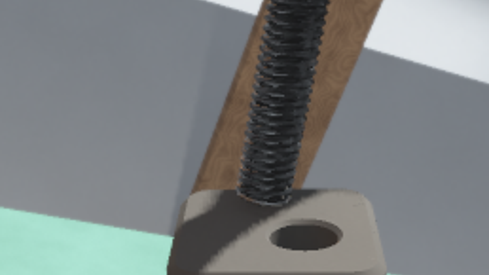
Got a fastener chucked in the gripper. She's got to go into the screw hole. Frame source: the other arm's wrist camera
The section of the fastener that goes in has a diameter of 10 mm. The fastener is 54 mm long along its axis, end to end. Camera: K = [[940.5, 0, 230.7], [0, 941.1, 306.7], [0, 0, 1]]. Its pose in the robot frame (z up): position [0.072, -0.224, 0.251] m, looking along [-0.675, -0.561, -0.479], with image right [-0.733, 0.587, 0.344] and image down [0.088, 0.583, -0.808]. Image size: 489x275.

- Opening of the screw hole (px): (303, 234)
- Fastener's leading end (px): (262, 195)
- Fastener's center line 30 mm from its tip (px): (294, 22)
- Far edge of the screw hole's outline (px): (303, 220)
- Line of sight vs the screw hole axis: 66°
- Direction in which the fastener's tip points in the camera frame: [-0.15, 0.85, 0.51]
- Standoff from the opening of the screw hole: 1 mm
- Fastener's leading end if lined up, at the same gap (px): (304, 226)
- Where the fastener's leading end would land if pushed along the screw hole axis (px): (262, 202)
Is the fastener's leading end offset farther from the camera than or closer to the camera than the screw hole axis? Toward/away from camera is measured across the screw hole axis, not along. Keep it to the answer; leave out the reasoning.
Farther
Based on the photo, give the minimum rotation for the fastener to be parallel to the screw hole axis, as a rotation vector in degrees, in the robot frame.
[8, 7, -1]
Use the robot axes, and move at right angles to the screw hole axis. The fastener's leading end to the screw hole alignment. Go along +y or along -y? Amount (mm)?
+y, 14 mm
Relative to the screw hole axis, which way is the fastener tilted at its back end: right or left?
Right
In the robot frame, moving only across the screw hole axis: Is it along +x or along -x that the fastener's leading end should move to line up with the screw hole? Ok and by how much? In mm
+x, 4 mm
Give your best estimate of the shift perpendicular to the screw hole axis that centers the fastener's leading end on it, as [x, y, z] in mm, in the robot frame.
[4.2, 14.3, 2.7]
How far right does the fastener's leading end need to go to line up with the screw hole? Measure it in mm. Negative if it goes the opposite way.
7
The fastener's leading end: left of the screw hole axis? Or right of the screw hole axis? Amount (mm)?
Left, 7 mm
